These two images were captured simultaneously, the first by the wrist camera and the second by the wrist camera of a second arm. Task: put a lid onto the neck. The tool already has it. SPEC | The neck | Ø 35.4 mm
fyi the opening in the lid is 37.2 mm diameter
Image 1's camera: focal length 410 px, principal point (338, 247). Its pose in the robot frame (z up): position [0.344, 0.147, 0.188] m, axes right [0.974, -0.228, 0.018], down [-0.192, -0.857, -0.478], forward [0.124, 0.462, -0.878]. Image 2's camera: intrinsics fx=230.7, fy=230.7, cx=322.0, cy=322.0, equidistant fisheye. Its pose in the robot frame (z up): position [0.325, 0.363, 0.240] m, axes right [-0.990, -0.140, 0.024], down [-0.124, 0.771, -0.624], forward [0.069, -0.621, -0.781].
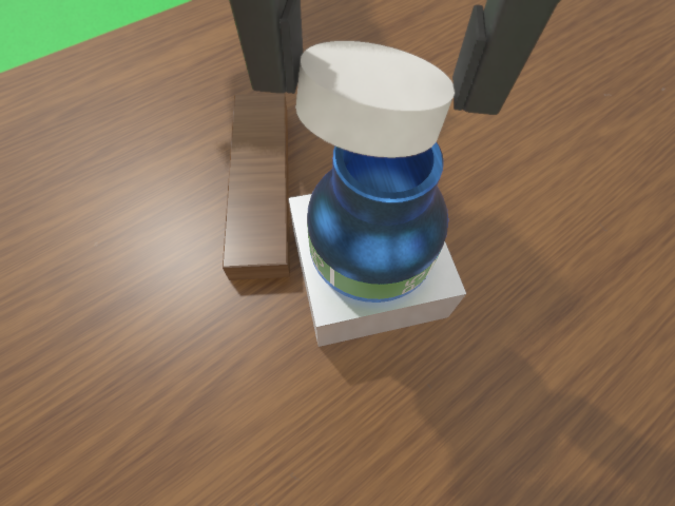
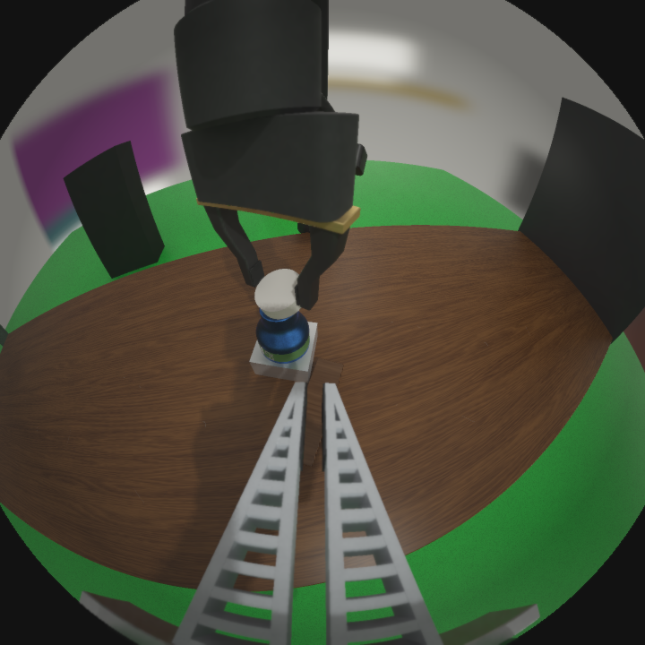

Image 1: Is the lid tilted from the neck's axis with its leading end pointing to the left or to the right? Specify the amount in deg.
Left, 6°
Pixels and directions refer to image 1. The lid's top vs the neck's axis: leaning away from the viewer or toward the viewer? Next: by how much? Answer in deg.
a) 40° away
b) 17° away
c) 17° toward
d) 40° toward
b
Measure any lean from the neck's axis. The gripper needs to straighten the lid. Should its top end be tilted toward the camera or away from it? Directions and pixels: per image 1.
toward
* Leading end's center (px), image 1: (368, 116)
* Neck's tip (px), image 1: (388, 155)
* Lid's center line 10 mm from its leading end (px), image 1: (376, 82)
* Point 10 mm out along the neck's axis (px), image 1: (392, 132)
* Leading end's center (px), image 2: (283, 297)
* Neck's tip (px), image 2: (278, 306)
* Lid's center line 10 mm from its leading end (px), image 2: (278, 291)
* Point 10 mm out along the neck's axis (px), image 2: (276, 298)
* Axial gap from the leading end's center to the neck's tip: 15.0 mm
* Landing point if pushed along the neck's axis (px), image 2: (284, 309)
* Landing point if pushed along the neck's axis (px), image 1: (364, 152)
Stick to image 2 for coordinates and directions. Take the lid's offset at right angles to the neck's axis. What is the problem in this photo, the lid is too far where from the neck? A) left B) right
B
